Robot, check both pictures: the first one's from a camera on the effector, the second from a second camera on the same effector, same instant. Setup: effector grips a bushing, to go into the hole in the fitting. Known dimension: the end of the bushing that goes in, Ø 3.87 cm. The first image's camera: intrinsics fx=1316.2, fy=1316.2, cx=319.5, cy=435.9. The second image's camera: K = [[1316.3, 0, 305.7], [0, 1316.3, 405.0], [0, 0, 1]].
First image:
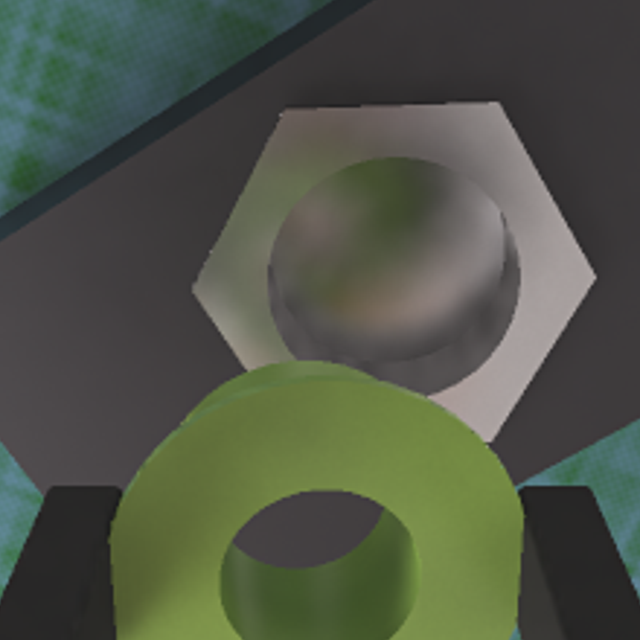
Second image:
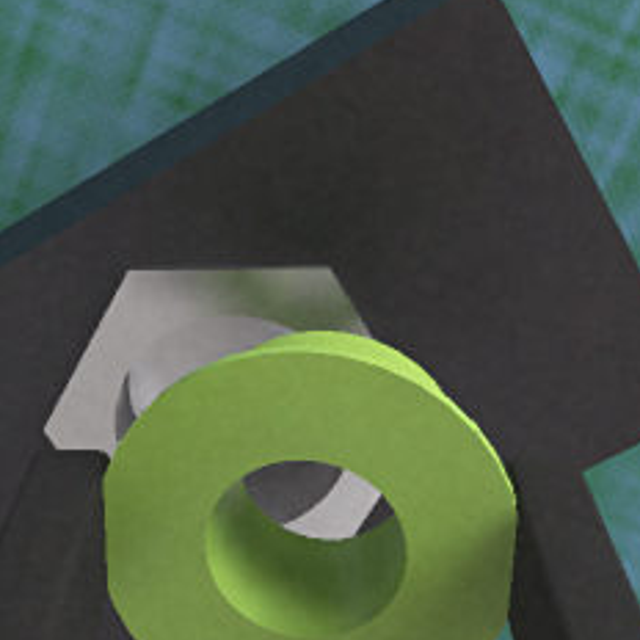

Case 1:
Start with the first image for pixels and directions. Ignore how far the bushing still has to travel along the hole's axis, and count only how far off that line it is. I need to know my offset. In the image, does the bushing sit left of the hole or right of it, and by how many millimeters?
Left of it, 16.1 mm
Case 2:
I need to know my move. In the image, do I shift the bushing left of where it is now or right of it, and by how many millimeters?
Right of it, 16.1 mm
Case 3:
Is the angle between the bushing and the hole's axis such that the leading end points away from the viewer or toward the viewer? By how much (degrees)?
0°
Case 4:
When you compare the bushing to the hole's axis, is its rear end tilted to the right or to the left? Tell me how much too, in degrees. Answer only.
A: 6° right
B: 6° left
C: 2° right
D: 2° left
A
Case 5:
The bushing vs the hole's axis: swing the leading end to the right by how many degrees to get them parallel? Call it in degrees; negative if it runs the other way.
6
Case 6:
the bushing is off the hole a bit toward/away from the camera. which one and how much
away, 15.1 mm
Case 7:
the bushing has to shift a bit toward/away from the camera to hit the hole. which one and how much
toward, 15.1 mm
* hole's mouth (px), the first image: (393, 284)
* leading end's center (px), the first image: (300, 490)
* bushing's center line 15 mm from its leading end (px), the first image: (311, 540)
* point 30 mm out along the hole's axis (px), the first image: (404, 343)
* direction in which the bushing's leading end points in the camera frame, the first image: [-0.11, -0.39, 0.91]
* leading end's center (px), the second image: (325, 461)
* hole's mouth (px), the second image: (234, 428)
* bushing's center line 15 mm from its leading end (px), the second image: (314, 511)
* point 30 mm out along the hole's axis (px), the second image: (224, 508)
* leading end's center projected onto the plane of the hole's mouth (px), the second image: (322, 344)
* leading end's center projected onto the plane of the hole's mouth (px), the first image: (303, 374)
